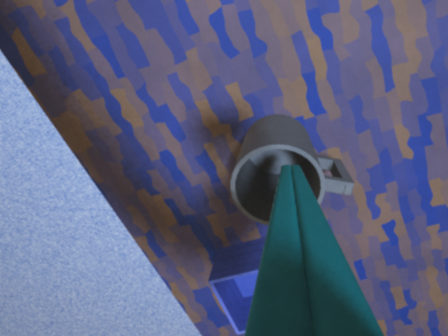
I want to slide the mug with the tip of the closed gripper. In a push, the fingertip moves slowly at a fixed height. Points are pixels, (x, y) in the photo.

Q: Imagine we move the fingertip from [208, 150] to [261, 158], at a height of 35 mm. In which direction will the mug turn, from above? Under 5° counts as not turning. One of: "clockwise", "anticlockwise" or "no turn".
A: no turn
